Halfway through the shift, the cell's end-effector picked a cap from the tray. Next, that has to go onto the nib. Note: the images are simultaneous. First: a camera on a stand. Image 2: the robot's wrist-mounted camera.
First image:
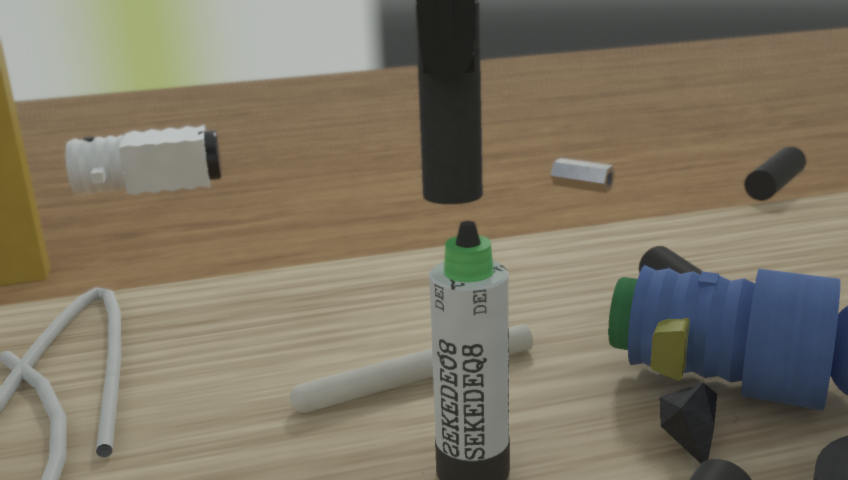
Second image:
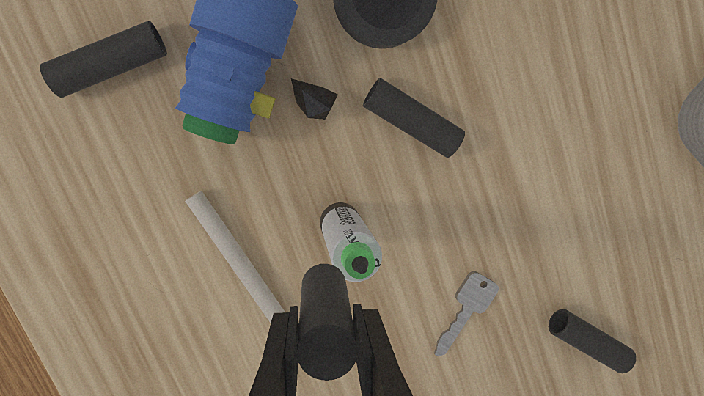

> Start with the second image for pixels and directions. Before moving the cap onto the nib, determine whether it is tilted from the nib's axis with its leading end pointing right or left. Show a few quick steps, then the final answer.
Leading end at (323, 284)
30 mm back along its center line: (325, 321)
If it were straight, that would be at (332, 321)
The difference has a component of 6.2 px left
At about 3.48 px/mm, that's 6.2 / 3.48 = 1.8 mm
Its rear end leans asin(1.8 / 30) = 3° that way, so its leading end points right
=> right
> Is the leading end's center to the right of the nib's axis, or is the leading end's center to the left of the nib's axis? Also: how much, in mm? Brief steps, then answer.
Leading end at (323, 284), nib at (362, 268)
Gap along the axis ≈ 2.1 mm
Pushed straight on, it lands at (323, 282)
Its miss has a component of 41.1 px left
Scale that way ≈ 2.83 px/mm
Offset = 41.1 / 2.83 = 14.5 mm
=> left, 14.5 mm
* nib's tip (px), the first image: (467, 223)
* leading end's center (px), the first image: (452, 196)
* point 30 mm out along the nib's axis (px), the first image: (465, 101)
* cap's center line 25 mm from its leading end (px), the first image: (450, 98)
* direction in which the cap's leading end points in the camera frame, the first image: [0.04, 0.95, 0.32]
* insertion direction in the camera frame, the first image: [0.04, 0.93, 0.37]
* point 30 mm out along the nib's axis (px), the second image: (378, 301)
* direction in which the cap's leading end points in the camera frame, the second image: [-0.07, -0.19, 0.98]
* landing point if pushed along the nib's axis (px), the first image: (453, 204)
